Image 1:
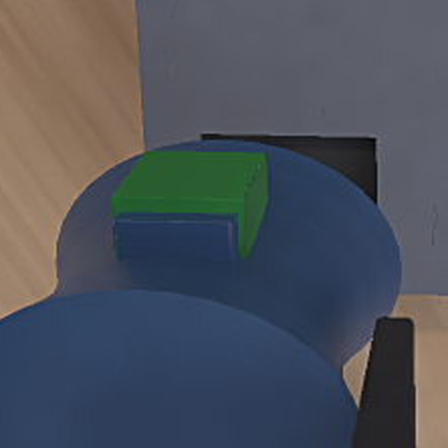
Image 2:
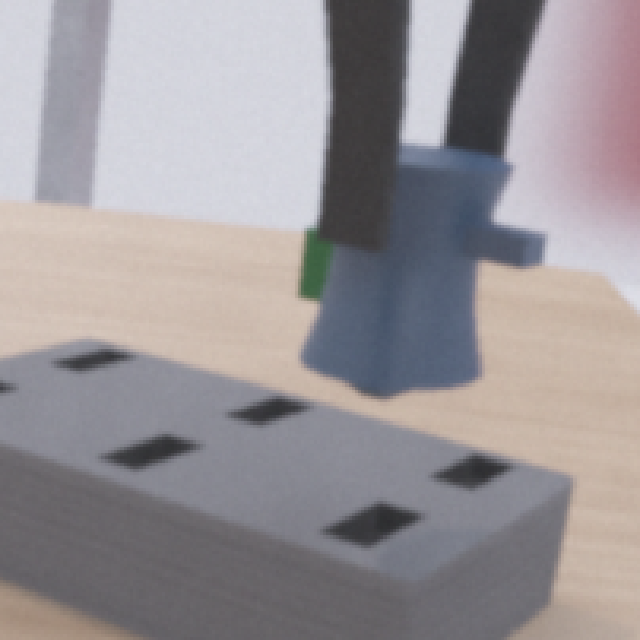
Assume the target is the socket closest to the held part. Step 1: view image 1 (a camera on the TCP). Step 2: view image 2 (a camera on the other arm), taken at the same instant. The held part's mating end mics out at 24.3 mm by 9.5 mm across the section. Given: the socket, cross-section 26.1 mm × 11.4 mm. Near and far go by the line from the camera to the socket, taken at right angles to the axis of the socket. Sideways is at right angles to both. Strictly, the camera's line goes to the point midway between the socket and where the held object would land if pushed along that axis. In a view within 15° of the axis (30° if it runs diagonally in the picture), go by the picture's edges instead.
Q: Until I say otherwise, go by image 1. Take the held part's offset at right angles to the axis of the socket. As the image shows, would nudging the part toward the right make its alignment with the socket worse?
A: No
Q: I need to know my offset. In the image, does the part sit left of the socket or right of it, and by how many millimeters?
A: Left of it, 2.2 mm
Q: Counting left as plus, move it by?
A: -2.2 mm
